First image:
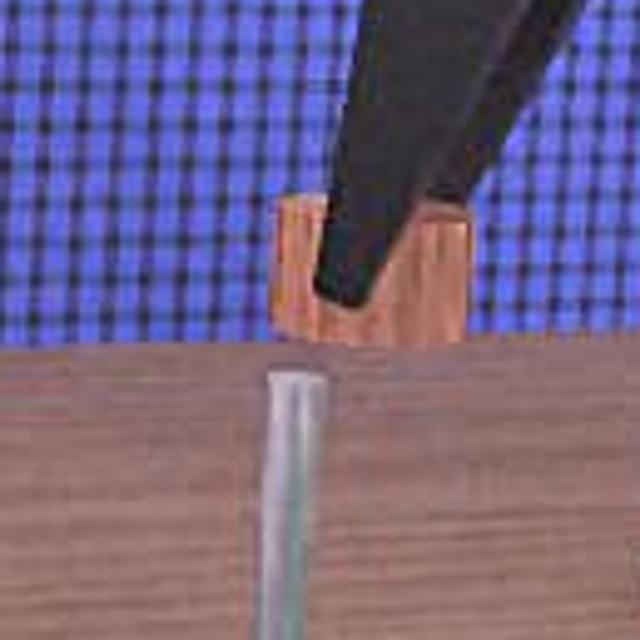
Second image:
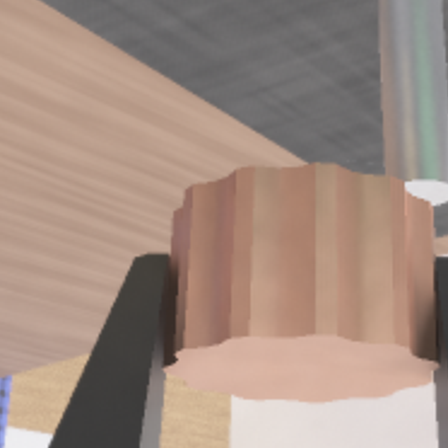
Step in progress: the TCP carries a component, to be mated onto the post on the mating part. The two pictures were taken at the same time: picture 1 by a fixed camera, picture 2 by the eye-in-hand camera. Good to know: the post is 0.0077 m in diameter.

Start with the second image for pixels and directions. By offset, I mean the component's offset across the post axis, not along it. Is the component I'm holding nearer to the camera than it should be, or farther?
It's nearer than it should be.
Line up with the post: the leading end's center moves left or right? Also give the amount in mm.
right, 13 mm
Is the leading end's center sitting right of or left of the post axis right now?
left
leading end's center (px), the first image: (367, 329)
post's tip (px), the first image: (296, 378)
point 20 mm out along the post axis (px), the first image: (306, 228)
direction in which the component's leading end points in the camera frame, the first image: [-0.07, 0.99, 0.13]
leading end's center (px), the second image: (303, 217)
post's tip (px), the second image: (420, 194)
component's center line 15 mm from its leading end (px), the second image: (301, 358)
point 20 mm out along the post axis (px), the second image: (430, 372)
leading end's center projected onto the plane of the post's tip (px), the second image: (303, 174)
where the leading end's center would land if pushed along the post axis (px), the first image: (365, 365)
